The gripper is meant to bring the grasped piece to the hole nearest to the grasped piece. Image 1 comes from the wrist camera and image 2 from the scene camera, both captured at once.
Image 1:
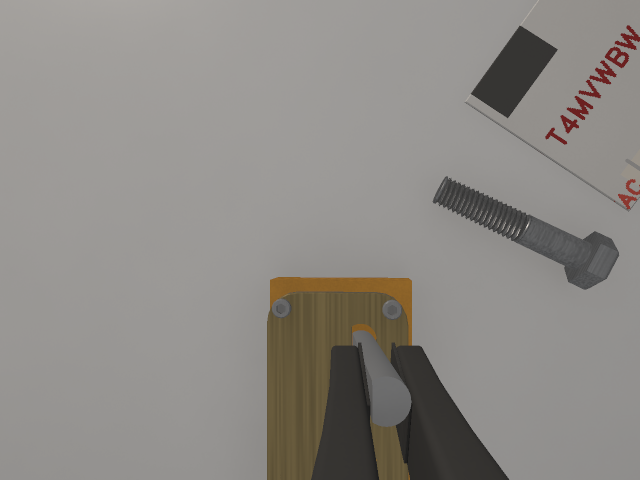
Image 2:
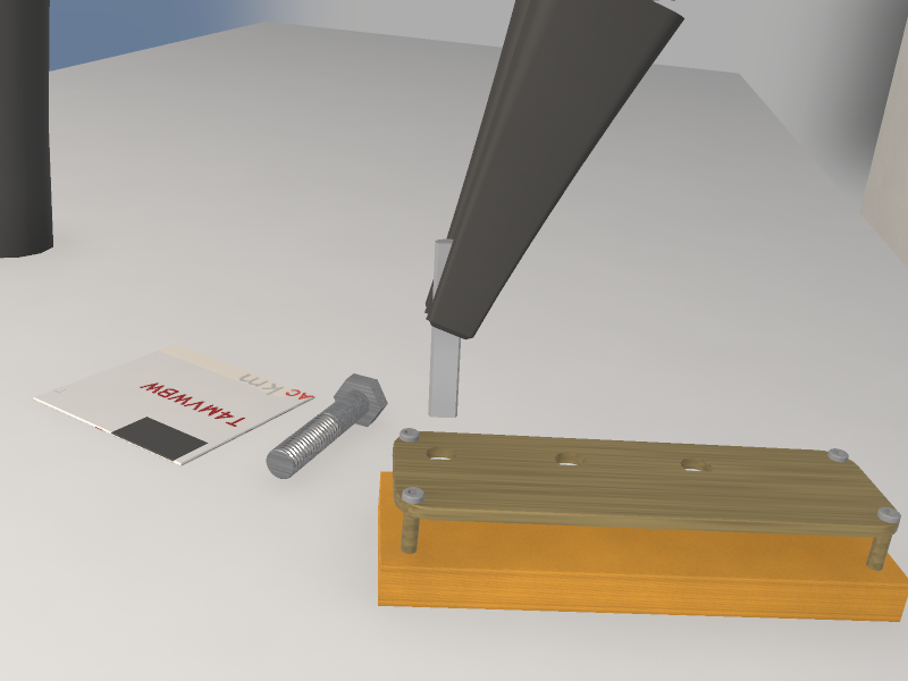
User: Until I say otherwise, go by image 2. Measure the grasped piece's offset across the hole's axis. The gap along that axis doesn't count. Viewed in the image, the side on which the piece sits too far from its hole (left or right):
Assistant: Left
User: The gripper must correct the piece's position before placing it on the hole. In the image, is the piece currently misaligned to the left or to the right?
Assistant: To the left
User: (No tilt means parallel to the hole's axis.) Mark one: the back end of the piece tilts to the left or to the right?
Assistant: left
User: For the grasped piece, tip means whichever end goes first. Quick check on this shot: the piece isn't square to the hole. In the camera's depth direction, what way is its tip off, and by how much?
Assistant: Toward the camera, 6°
